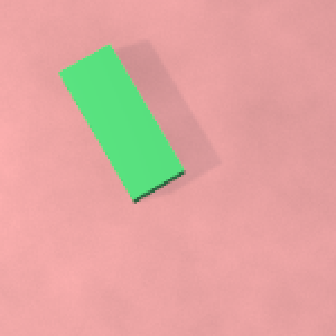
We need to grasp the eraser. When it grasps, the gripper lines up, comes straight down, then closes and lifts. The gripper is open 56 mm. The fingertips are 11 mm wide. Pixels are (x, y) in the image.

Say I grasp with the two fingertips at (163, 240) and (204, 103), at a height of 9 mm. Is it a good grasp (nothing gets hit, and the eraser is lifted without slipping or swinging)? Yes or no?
No
